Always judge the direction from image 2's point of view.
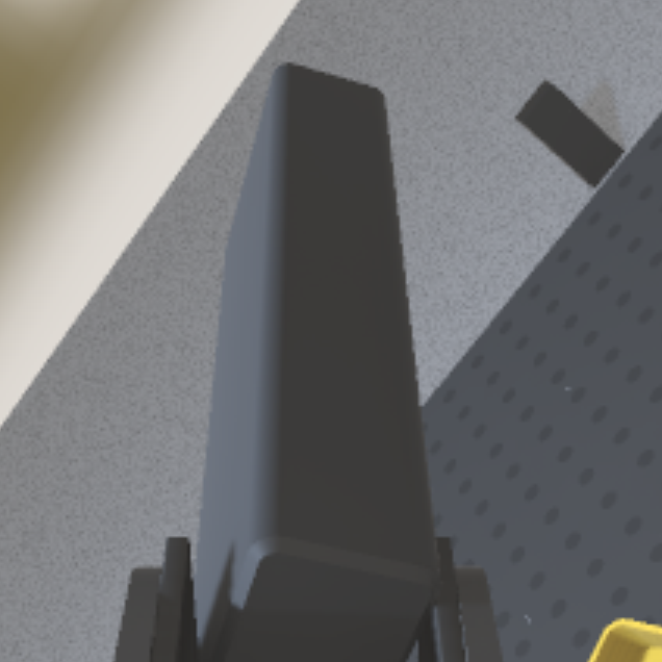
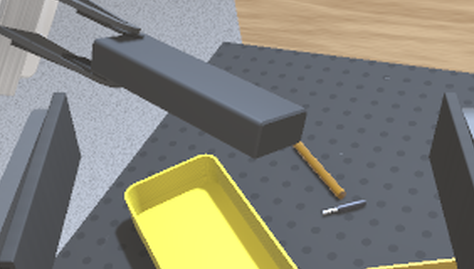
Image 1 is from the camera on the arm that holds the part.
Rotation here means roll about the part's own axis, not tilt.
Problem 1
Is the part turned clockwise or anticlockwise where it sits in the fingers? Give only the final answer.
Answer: anticlockwise
